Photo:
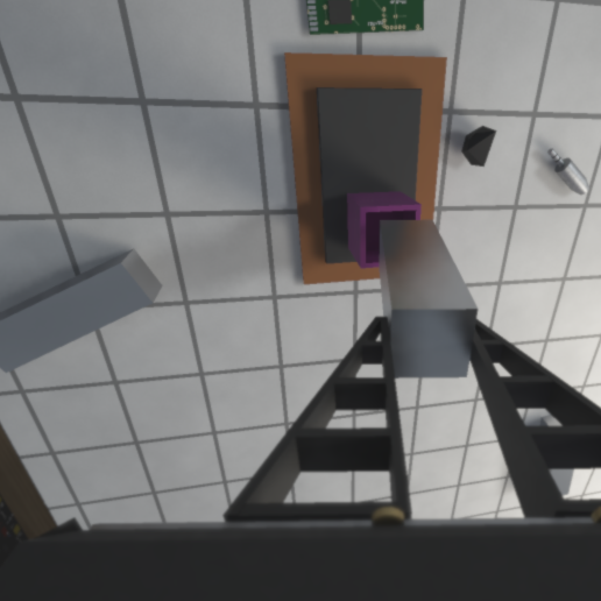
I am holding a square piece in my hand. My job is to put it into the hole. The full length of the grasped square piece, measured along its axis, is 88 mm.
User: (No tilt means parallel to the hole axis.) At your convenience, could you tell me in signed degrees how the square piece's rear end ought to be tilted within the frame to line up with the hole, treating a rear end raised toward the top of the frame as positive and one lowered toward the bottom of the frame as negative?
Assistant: +2°
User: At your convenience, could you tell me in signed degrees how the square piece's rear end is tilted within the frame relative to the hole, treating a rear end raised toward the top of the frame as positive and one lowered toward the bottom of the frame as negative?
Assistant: -2°
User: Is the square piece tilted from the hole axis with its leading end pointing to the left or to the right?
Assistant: right
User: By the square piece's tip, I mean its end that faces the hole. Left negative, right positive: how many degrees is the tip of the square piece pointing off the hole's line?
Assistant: 12°
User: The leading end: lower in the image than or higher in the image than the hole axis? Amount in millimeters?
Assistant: 0 mm
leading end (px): [405, 245]
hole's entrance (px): [390, 237]
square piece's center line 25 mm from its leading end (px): [410, 265]
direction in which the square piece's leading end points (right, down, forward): [-0.01, -0.54, 0.84]
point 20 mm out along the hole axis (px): [401, 248]
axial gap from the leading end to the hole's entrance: 14 mm
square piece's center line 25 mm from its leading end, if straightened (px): [422, 262]
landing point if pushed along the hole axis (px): [397, 237]
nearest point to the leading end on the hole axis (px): [398, 245]
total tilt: 12°
